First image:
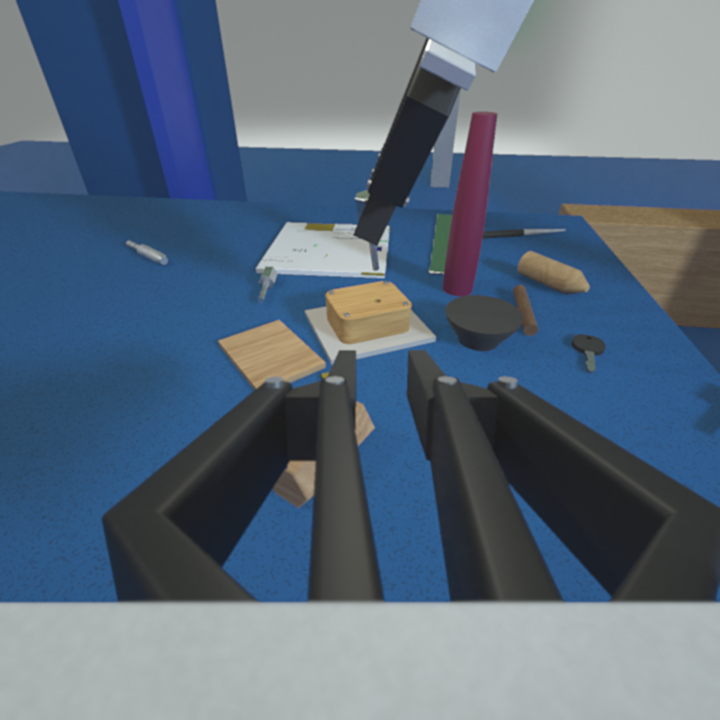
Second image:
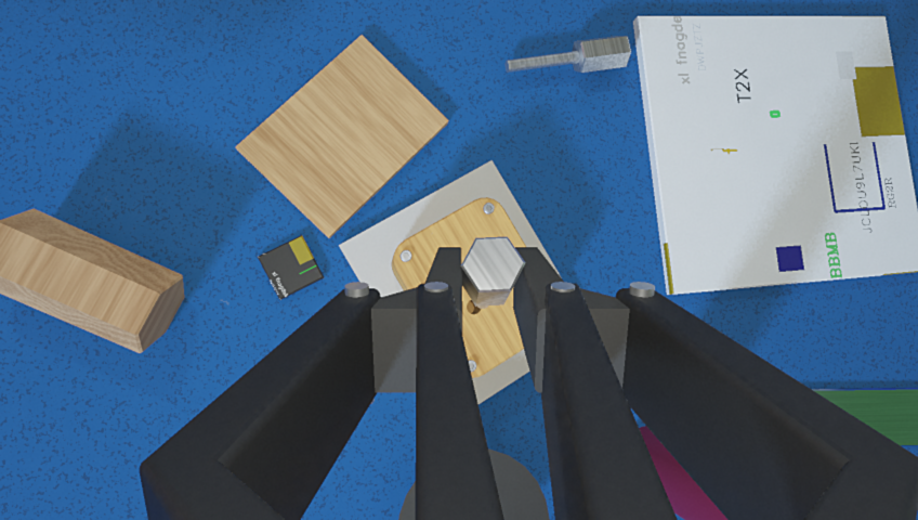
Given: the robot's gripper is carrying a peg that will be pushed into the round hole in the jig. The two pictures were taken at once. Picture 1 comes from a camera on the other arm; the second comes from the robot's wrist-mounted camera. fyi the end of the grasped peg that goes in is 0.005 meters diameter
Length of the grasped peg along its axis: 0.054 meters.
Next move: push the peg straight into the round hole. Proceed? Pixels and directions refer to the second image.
No. Tilt the peg's tail end 9 degrees right and 7 degrees down in the image, pivoting on its tip. Shift the peg 2.1 mm right and 1.4 mm down in the image. Then push it straight in.
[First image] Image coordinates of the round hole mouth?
(377, 300)
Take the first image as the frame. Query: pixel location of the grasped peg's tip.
(376, 269)
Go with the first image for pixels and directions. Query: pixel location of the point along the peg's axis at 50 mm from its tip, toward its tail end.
(366, 201)
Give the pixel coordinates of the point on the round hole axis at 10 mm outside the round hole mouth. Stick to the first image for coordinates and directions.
(377, 288)
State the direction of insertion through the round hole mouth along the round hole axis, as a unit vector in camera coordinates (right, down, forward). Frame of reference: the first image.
[0.00, 0.80, 0.60]
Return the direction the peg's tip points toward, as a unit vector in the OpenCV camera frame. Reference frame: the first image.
[0.15, 0.70, 0.70]
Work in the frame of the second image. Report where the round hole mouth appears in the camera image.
(473, 306)
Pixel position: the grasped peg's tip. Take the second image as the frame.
(482, 300)
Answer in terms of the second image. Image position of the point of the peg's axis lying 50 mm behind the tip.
(492, 268)
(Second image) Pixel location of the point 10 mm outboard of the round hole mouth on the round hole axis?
(479, 306)
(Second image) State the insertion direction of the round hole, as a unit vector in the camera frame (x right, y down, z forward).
[-0.16, 0.10, 0.98]
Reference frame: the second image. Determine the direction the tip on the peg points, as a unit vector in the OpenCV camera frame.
[0.00, 0.22, 0.97]
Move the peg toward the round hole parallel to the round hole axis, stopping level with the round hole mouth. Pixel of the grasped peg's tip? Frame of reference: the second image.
(468, 303)
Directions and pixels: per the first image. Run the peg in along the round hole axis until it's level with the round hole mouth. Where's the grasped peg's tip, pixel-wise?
(375, 302)
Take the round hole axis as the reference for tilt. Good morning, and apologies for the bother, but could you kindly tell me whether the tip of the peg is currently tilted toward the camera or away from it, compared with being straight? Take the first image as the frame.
Away
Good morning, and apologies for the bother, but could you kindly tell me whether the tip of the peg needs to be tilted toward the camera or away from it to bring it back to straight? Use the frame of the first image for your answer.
Toward
